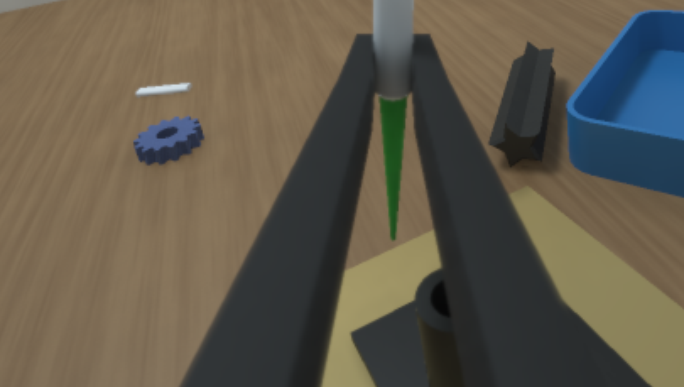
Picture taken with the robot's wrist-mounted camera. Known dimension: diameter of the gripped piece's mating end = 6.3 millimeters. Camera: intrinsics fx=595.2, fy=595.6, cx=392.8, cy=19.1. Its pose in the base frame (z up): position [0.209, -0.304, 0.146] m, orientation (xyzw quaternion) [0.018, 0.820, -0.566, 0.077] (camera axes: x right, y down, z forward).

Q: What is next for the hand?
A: Swing the gripped piece's tail end 8° left, pivoting on its bottom. Move the gripped piece 11.7 mm right and 20.0 mm to the near side. Then push it straight in.

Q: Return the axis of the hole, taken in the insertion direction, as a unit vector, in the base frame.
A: [0.00, 0.00, -1.00]

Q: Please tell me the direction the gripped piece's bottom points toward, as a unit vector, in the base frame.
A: [0.15, 0.03, -0.99]

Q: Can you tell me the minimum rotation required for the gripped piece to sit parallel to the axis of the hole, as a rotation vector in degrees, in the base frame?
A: [-2, 8, 0]

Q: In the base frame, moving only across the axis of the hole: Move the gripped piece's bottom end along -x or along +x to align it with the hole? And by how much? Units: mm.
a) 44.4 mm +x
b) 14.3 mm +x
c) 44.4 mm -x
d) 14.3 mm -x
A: d

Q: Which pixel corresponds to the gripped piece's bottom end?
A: [393, 238]

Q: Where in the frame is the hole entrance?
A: [456, 296]

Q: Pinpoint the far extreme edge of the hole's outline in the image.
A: [452, 276]

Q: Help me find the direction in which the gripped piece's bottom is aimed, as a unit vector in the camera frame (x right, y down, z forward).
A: [0.00, 0.94, 0.33]

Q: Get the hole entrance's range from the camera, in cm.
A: 13.6 cm

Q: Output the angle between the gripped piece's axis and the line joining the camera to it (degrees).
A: 50°

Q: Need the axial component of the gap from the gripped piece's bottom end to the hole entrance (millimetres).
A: 0.2 mm

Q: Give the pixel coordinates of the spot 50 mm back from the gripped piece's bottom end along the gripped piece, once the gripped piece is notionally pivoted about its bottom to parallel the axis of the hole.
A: [358, 47]

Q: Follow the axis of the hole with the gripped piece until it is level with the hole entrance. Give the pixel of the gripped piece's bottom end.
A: [393, 239]
